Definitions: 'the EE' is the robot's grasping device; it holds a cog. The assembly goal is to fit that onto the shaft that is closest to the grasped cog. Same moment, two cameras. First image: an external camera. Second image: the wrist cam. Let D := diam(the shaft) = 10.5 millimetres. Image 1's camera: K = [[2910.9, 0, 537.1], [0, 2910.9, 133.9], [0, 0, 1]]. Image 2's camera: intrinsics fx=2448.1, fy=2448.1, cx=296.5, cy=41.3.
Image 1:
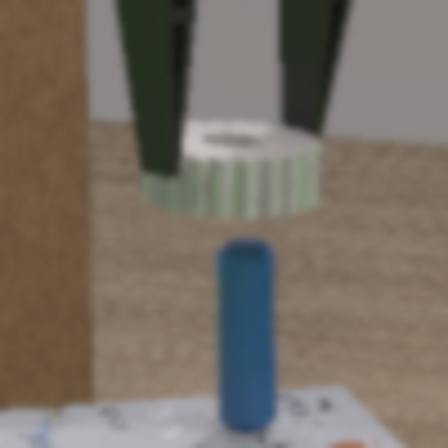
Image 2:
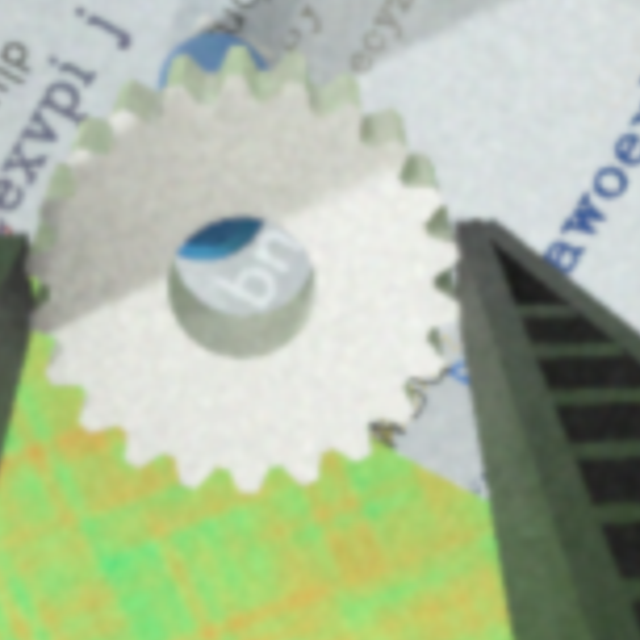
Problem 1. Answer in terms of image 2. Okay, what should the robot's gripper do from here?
Swing the cog's tail end 4° farther from the camera, pivoting on its leading end. Move the cog 3.5 mm left. Then slide it straight on.
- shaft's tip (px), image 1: (245, 240)
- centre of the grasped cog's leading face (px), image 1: (230, 196)
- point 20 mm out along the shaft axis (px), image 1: (244, 128)
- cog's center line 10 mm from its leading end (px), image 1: (232, 140)
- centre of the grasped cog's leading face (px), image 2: (244, 247)
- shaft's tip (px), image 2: (202, 208)
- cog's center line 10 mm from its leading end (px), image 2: (242, 287)
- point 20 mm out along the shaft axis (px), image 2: (192, 304)
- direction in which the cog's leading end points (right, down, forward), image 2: [0.00, -0.21, 0.98]
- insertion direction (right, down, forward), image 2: [0.00, -0.28, 0.96]
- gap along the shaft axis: 8.4 mm
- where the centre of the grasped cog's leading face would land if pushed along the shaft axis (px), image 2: (246, 209)
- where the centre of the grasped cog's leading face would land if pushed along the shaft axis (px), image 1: (230, 243)

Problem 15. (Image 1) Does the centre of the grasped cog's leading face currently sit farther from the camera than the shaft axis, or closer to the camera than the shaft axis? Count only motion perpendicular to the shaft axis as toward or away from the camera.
closer

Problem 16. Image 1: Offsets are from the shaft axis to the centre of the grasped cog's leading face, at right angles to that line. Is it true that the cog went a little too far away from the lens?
No
